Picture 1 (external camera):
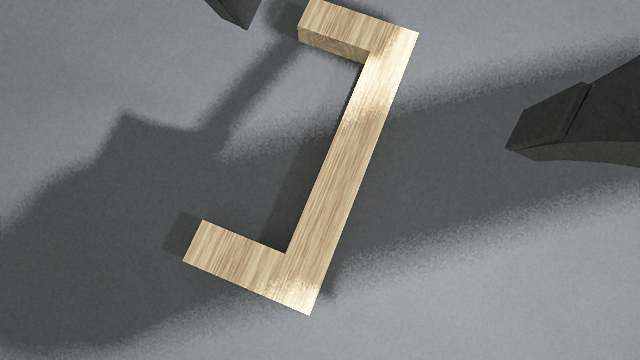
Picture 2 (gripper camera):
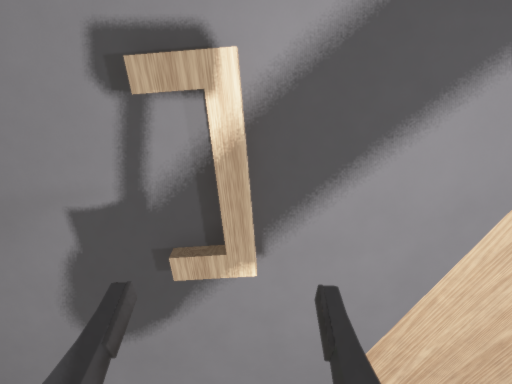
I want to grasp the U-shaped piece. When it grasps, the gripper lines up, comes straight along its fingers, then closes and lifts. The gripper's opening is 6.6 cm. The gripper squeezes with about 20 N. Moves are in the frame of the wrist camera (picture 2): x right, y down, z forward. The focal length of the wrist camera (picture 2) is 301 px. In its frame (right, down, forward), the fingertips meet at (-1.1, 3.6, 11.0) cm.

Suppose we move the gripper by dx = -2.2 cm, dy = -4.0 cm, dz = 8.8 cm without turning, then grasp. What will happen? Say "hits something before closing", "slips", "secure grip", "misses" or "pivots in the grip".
secure grip
